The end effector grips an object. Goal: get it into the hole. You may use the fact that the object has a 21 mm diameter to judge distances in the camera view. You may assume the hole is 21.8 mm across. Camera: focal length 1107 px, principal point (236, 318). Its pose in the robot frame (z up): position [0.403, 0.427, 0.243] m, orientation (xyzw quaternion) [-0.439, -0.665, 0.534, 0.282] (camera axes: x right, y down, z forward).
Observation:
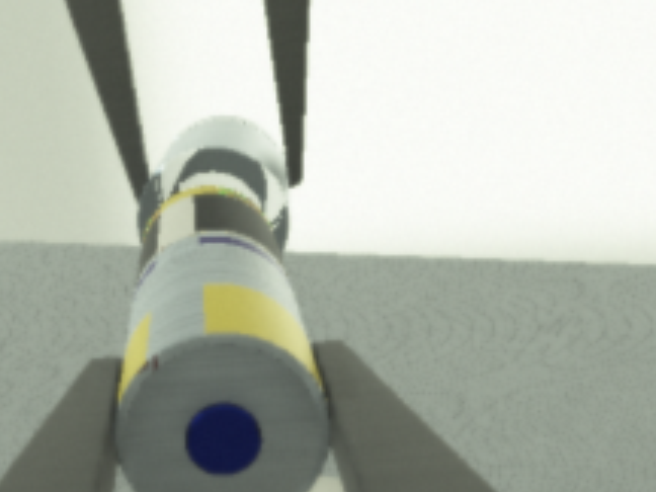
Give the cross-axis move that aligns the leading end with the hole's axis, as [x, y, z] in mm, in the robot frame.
[1.4, -4.2, -10.3]
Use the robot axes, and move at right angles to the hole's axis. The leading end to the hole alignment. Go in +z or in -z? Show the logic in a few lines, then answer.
Move right ≈ -3.4 mm, along [-0.42, 0.90, -0.10]
Move down in the image ≈ 10.7 mm, along [0.00, -0.11, -0.99]
z: -3.4 × -0.1 + 10.7 × -0.99 = -10.3 mm
Final answer: -z
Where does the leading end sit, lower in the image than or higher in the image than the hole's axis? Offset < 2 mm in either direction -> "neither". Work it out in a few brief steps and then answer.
Leading end at (209, 251), hole at (213, 223)
Gap along the axis ≈ 62.4 mm
Pushed straight in, it lands at (229, 174)
Its miss has a component of 49.8 px up in the image
Scale that way ≈ 4.66 px/mm
Offset = 49.8 / 4.66 = 10.7 mm
Final answer: Higher
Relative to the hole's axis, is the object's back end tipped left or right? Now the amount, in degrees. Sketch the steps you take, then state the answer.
Leading end at (209, 251)
50 mm back along its center line: (217, 363)
If it were straight, that would be at (180, 366)
The difference has a component of 37.6 px right
At about 8.82 px/mm, that's 37.6 / 8.82 = 4.3 mm
Its back end leans asin(4.3 / 50) = 5° that way, so its leading end points left
Final answer: Right, 5°
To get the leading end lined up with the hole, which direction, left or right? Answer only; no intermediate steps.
Left
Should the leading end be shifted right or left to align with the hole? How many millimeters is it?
Left, 3.4 mm
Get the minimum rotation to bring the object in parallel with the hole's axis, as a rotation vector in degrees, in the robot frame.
[0, 0, -5]
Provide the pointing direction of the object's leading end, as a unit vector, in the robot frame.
[-0.87, -0.49, 0.05]
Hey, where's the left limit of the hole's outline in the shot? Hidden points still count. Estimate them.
(162, 223)
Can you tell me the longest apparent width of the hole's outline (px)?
102 px
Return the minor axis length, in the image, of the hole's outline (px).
99 px
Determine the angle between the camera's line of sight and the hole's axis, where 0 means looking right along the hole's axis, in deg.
14°
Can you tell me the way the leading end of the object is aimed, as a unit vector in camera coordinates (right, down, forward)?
[-0.04, -0.31, 0.95]
